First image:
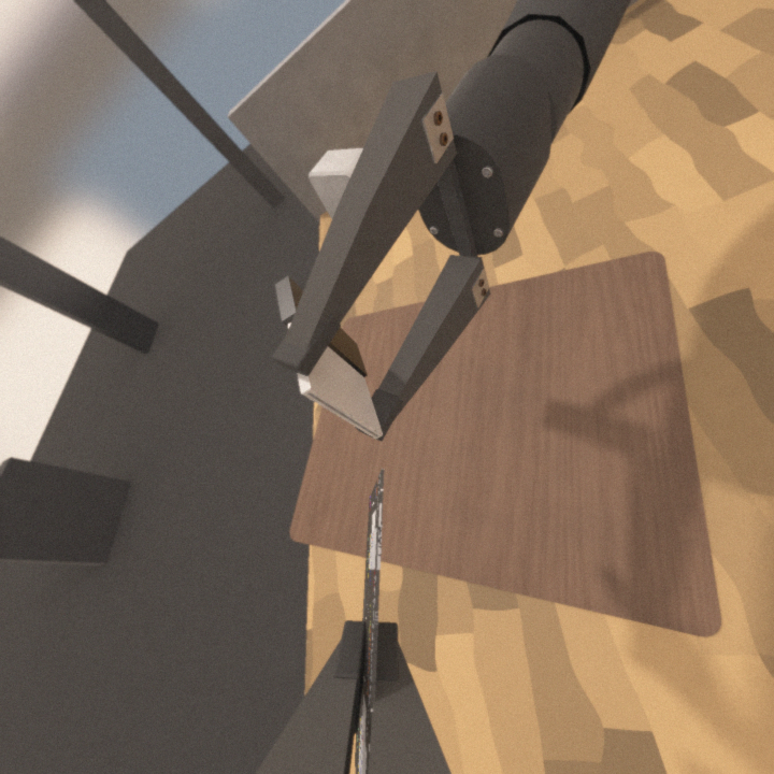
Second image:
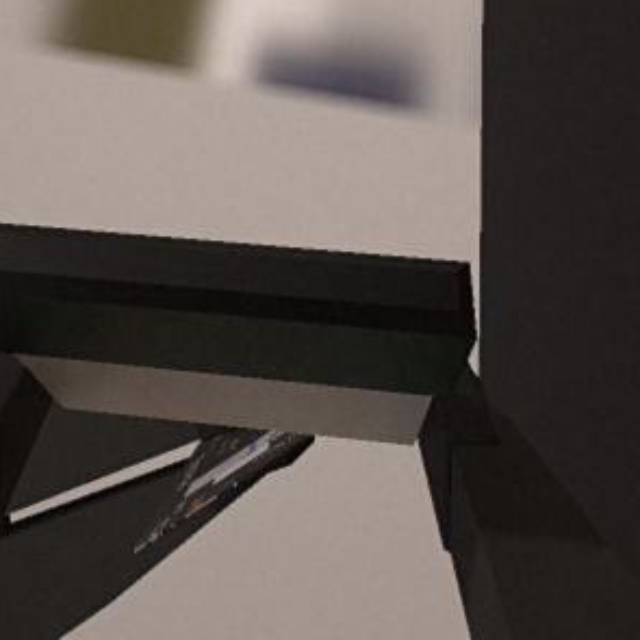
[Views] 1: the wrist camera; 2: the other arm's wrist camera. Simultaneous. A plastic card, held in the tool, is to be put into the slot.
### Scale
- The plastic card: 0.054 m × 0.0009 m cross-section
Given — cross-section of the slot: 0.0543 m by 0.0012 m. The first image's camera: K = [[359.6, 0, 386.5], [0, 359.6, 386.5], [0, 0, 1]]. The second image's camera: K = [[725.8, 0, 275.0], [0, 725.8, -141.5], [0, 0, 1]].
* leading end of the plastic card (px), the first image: (375, 486)
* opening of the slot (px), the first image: (348, 418)
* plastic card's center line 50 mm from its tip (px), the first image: (367, 647)
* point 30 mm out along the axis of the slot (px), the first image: (366, 485)
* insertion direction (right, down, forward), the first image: [-0.28, -0.79, 0.54]
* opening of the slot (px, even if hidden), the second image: (236, 410)
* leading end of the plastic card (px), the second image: (265, 464)
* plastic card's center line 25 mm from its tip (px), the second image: (272, 435)
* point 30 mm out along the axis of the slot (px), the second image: (249, 449)
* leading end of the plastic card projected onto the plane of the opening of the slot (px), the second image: (255, 427)
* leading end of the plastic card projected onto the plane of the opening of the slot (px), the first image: (356, 418)
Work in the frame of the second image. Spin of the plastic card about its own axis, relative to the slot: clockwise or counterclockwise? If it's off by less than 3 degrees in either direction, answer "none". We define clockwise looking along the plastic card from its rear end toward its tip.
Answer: clockwise
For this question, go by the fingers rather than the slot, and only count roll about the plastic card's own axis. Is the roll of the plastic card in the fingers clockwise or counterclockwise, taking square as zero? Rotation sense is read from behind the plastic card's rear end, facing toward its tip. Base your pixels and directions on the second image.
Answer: clockwise
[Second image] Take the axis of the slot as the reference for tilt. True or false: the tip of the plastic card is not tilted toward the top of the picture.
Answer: True
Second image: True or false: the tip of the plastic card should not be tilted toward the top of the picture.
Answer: False
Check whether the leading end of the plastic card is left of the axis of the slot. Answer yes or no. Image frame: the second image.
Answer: no
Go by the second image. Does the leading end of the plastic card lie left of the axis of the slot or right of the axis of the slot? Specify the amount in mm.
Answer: right, 3.2 mm
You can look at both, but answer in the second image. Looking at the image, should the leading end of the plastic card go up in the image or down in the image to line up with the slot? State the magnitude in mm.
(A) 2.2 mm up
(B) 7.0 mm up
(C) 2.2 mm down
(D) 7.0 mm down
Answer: A
